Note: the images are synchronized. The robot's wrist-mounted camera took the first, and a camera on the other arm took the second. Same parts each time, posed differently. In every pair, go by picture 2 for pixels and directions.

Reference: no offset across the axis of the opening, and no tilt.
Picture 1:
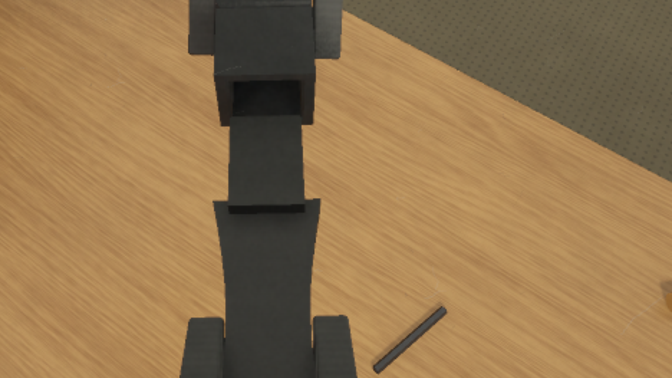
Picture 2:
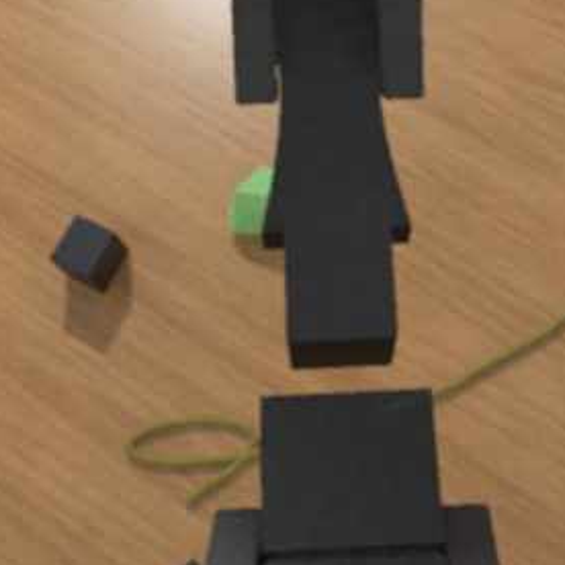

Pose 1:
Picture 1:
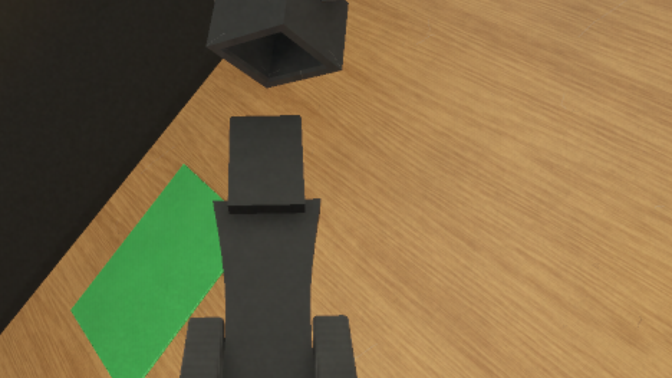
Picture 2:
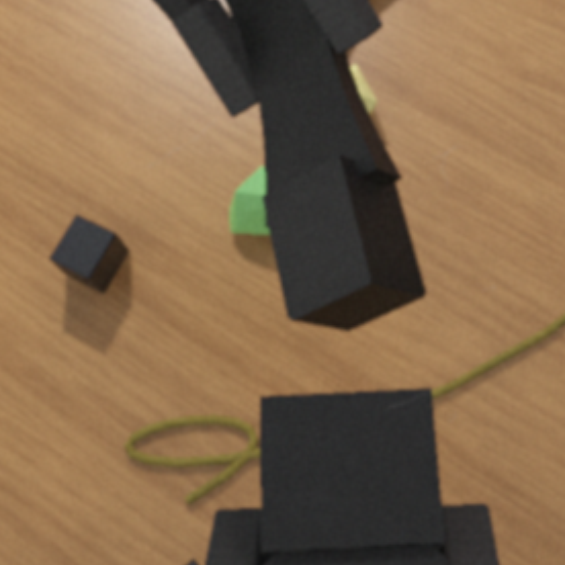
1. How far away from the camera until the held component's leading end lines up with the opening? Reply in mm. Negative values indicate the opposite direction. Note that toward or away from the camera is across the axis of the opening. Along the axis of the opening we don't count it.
-4.4
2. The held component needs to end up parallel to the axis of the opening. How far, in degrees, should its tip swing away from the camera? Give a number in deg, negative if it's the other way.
0
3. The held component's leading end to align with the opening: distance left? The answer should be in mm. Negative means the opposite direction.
2.9
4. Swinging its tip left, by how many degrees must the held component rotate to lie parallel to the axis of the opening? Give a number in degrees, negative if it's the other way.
10
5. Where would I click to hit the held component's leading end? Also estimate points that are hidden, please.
(359, 308)
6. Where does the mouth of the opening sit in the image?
(344, 411)
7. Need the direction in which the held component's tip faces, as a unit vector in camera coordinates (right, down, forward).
[0.23, 0.84, -0.48]
